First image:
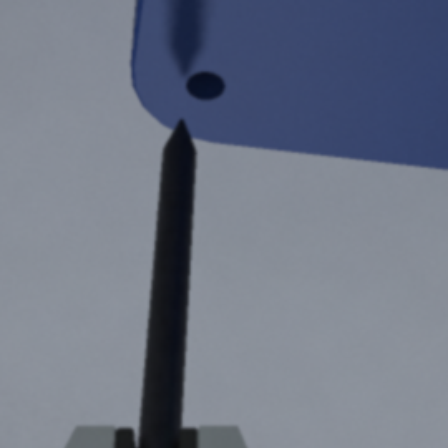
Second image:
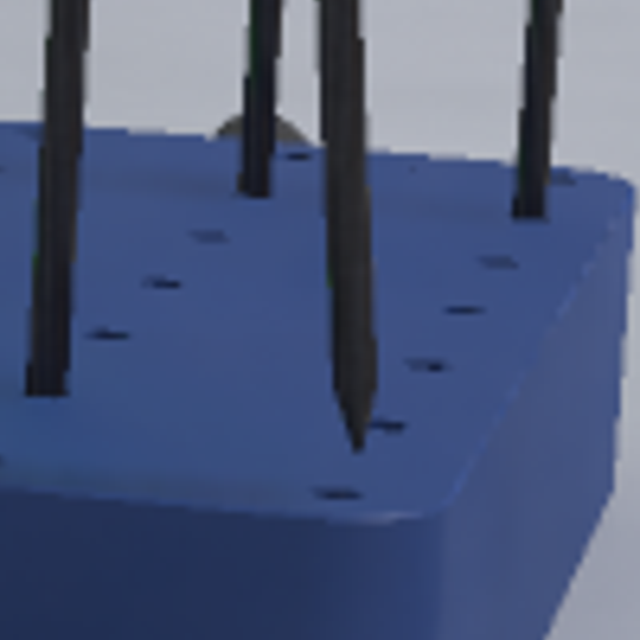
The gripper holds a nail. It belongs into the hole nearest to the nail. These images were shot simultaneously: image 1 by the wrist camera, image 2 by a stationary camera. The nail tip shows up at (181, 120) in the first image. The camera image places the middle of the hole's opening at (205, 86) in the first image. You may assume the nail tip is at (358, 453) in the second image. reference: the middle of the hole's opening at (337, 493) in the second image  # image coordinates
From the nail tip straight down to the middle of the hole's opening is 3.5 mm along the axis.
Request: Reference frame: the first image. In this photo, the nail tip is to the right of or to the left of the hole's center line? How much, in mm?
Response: left, 2.2 mm
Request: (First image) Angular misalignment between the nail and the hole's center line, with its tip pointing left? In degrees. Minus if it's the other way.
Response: -1
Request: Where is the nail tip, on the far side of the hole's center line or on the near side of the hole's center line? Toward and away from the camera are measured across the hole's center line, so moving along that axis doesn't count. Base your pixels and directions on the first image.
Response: far side
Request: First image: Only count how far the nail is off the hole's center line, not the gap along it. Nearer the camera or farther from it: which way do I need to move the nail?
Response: Nearer the camera.
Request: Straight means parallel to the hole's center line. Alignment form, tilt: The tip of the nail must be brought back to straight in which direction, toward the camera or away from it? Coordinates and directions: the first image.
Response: The tip must be brought back 6° toward the camera.
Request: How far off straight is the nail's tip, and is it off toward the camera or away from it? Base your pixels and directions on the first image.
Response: 6°, away from the camera
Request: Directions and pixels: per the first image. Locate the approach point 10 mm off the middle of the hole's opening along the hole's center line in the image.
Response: (203, 160)
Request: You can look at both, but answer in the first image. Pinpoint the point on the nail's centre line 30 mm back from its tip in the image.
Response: (165, 355)
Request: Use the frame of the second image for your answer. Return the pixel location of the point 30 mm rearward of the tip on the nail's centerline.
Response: (339, 35)
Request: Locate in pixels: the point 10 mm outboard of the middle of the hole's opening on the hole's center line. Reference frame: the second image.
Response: (346, 356)
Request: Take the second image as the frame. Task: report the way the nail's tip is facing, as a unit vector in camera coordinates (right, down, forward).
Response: [0.06, 0.98, 0.18]
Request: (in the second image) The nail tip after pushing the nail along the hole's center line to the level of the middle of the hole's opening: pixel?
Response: (354, 501)
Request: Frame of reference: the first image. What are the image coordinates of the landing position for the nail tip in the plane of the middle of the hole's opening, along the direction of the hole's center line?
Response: (182, 95)
